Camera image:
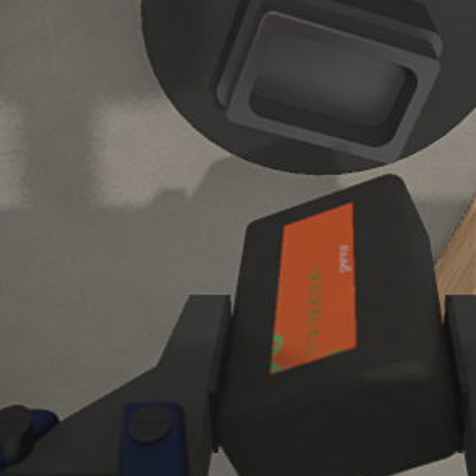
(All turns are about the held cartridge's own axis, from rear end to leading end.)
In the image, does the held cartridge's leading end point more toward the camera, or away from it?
Away

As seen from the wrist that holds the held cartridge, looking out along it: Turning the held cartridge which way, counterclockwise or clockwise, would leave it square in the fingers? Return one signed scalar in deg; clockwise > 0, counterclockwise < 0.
23

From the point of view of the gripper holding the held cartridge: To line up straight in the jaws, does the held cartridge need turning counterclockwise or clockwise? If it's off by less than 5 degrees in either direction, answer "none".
Clockwise
